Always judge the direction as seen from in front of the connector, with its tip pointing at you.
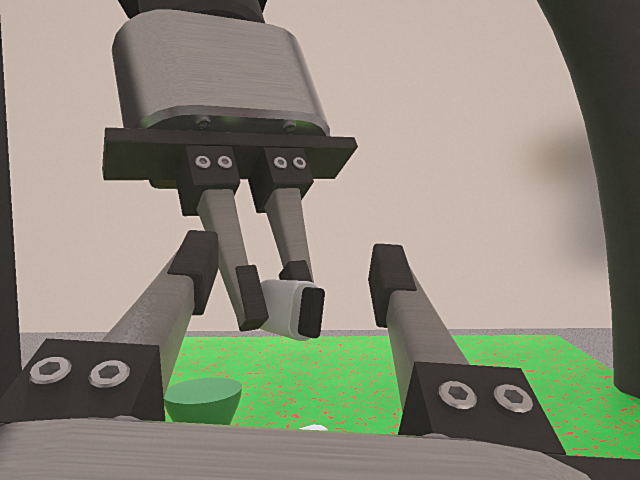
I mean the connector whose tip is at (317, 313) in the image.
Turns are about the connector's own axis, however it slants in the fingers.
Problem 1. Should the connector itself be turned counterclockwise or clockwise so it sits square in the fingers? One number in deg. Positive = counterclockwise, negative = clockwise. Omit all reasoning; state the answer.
+13
